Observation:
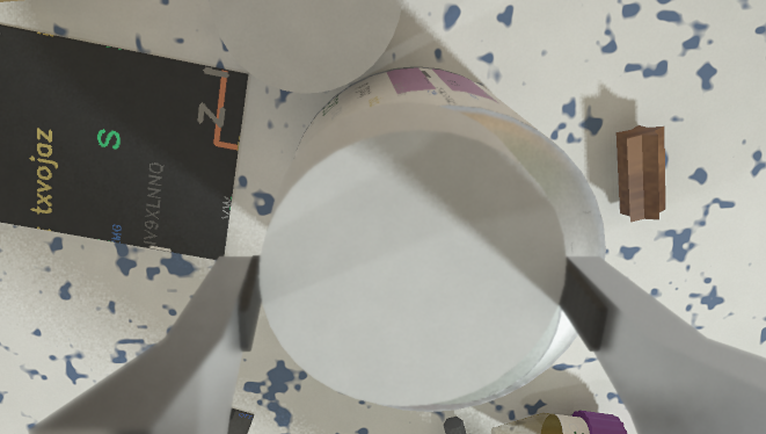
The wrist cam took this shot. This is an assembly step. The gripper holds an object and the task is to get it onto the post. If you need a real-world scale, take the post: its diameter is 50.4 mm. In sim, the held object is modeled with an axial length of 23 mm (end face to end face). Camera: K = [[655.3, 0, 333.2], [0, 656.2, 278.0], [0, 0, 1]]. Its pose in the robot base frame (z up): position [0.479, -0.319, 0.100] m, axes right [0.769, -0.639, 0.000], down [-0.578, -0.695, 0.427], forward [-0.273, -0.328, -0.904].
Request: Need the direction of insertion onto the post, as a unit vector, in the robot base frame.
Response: [0.00, 0.00, -1.00]
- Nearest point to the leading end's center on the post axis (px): [453, 321]
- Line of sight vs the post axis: 30 degrees
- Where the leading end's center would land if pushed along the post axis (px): [400, 230]
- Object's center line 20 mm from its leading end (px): [410, 275]
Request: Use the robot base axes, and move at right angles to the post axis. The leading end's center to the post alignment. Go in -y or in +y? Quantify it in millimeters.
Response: -y, 24.4 mm
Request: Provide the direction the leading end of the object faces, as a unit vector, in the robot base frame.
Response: [0.02, 0.01, -1.00]
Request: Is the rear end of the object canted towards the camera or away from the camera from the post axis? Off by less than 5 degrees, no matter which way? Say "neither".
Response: neither
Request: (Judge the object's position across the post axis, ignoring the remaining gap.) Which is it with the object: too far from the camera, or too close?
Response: Too close to the camera, 24.1 mm.
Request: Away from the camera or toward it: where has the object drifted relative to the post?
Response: Toward it
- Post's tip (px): [452, 317]
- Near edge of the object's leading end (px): [361, 109]
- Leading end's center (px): [401, 234]
